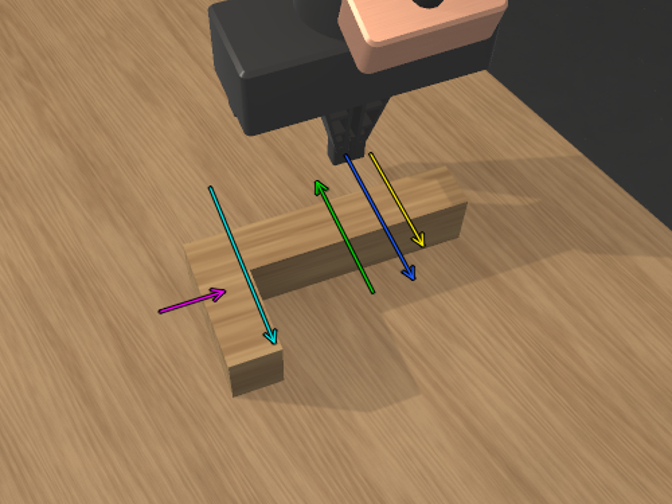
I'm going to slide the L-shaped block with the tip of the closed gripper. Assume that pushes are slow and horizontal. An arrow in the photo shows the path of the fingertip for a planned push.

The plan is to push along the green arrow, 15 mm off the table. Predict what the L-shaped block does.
It slides, and turns counterclockwise by about 40° (seen from above).
